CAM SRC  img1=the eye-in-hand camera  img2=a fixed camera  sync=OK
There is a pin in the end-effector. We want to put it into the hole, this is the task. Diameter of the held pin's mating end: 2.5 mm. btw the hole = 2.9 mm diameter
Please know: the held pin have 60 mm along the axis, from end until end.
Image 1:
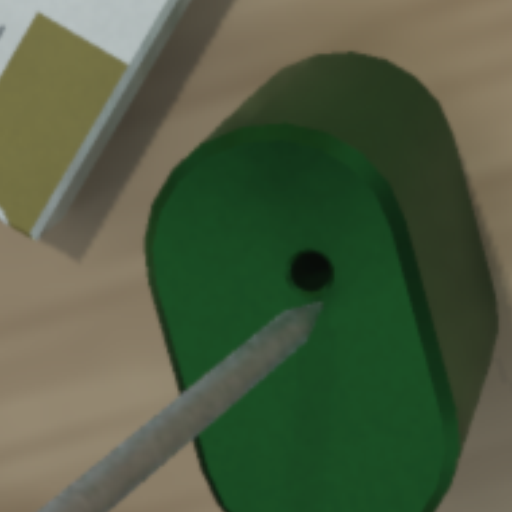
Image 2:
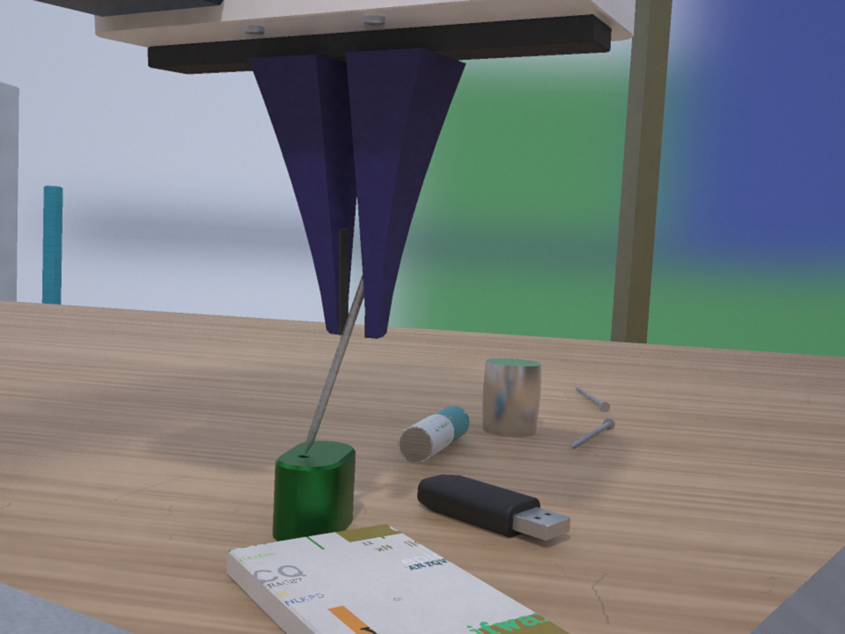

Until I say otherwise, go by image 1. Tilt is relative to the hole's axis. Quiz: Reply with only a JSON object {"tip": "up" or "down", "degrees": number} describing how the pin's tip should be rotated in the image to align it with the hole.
{"tip": "down", "degrees": 3.3}

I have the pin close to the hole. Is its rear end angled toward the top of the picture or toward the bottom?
Bottom

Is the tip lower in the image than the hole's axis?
Yes

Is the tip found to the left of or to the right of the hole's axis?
Right

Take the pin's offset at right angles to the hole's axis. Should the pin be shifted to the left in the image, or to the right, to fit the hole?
It should be shifted to the left.

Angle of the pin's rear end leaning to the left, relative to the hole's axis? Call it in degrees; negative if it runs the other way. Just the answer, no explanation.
16.5
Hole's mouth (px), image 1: [309, 273]
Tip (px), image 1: [321, 304]
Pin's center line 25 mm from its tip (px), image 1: [90, 497]
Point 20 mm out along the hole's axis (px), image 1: [224, 401]
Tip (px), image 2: [305, 453]
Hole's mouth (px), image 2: [303, 456]
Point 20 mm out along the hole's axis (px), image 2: [306, 386]
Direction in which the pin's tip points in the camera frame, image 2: [-0.33, 0.93, 0.15]
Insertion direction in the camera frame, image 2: [-0.05, 1.00, 0.08]
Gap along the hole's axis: 0 mm
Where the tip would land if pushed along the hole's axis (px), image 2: [305, 454]
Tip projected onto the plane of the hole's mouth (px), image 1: [321, 303]

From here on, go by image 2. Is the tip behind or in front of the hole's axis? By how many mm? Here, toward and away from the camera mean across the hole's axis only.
Behind, 2 mm

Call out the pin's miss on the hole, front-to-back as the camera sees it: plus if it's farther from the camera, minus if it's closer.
+2 mm
